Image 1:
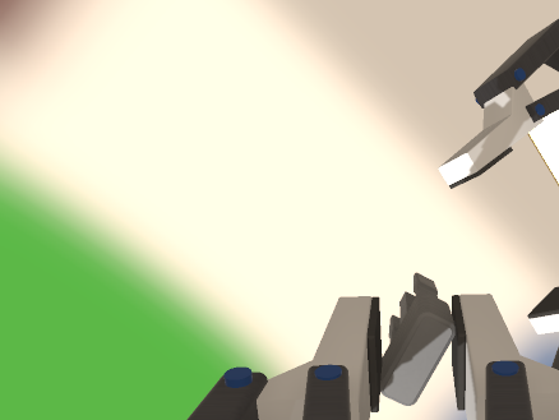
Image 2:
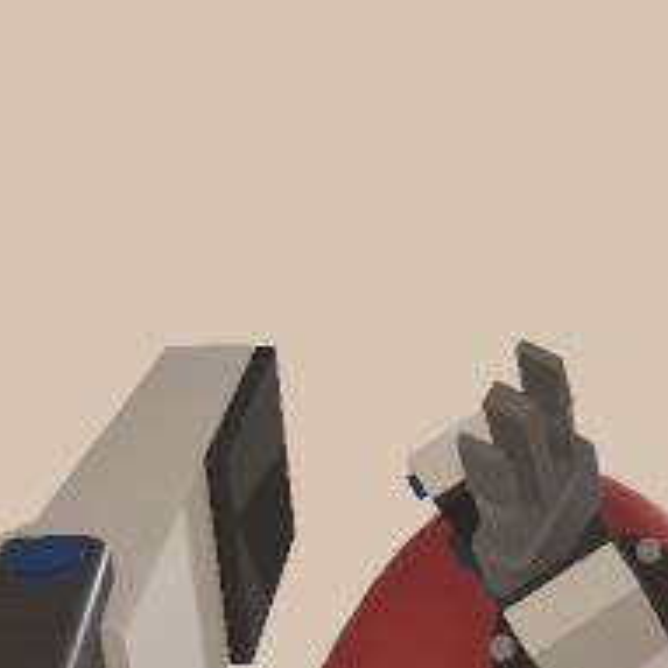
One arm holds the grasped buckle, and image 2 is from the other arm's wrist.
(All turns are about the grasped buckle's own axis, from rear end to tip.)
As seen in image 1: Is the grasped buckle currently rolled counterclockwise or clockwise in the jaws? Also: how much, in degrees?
clockwise, 29°

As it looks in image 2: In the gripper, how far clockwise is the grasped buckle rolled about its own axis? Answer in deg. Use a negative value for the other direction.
-29

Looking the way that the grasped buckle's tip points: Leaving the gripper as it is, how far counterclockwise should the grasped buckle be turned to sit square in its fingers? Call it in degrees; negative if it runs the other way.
29
